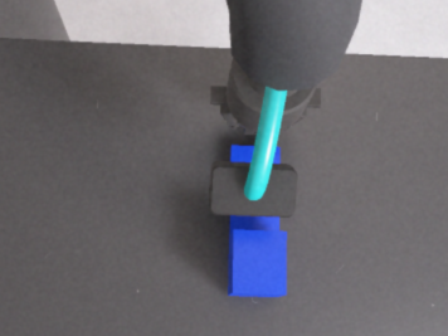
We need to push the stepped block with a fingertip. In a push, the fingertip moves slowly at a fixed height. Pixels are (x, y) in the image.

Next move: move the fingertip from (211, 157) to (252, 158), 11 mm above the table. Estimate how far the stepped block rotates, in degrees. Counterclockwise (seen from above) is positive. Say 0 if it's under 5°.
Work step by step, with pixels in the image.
In the image, it goes mostly right.
The center of mass is at (255, 243).
The push's line passes above the center of mass.
Pushing right, above the center of mass, turns it clockwise.
Answer: -18
